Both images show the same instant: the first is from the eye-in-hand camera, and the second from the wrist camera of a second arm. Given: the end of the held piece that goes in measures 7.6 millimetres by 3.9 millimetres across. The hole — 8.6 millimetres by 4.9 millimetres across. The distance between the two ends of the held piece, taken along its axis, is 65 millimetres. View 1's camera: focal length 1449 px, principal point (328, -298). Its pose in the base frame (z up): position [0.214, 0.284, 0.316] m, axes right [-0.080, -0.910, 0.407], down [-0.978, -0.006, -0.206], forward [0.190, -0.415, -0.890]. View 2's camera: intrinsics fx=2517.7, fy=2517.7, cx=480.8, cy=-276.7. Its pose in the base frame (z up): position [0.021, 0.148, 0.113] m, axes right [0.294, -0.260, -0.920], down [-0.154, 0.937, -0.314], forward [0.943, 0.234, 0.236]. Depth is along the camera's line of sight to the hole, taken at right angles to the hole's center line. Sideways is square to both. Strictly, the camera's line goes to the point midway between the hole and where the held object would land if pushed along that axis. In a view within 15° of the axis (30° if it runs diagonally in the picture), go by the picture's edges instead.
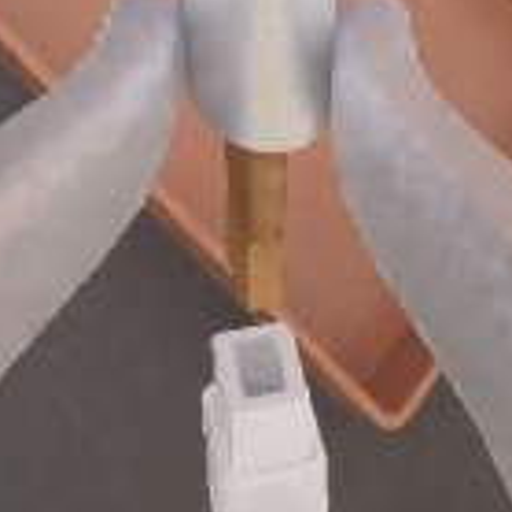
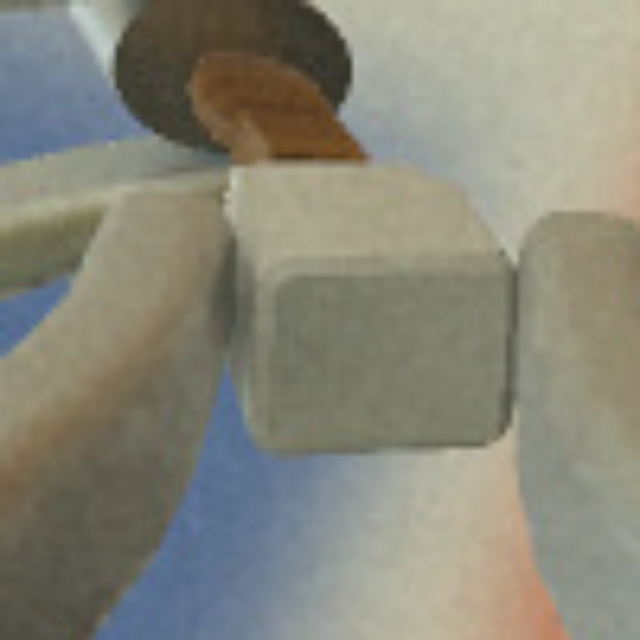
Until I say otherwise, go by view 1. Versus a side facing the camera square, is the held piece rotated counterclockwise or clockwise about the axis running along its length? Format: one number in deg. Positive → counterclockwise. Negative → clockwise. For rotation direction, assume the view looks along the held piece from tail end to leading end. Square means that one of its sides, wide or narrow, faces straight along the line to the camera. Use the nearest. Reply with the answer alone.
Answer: 19
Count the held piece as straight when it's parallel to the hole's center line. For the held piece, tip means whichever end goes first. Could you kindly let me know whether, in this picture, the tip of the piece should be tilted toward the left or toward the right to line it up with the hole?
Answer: The tip should be tilted toward the right.
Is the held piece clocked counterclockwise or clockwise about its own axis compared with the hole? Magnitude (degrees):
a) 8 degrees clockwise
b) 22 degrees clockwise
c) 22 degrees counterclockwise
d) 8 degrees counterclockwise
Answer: d
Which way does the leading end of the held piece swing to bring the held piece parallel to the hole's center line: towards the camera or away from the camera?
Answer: towards
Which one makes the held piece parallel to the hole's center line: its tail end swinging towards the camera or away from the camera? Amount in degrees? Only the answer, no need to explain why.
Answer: away, 5 degrees
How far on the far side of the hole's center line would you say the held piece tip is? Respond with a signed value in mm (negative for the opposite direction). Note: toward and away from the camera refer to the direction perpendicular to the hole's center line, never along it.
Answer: 1.4
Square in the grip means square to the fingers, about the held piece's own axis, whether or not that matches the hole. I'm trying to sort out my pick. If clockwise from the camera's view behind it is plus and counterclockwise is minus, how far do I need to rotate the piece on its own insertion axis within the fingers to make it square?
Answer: 21°
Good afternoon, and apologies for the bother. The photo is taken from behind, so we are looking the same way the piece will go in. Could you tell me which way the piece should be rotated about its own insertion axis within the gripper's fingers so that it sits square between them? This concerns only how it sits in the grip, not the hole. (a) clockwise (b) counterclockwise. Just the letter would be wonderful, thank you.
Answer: a
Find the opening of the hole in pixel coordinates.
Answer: (259, 365)
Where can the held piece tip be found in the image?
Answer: (253, 283)
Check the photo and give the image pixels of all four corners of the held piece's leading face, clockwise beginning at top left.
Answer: (226, 263), (259, 254), (281, 304), (248, 313)
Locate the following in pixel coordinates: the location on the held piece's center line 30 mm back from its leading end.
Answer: (258, 61)
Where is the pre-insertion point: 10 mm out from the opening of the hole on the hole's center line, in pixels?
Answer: (255, 293)
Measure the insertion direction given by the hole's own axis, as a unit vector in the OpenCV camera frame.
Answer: [0.03, 0.94, 0.33]
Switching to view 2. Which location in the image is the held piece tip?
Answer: (316, 180)
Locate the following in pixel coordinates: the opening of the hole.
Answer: (320, 227)
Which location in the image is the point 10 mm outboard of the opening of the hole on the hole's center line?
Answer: (297, 182)
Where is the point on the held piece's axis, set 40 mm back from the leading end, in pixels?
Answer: (200, 23)
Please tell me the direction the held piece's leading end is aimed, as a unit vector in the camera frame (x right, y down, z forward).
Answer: [0.31, 0.17, -0.93]
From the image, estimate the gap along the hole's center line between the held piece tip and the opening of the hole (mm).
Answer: 10.1 mm
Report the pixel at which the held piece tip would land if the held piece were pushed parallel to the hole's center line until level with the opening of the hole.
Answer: (341, 226)
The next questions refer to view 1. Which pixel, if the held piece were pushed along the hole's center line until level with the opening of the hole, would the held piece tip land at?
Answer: (257, 356)
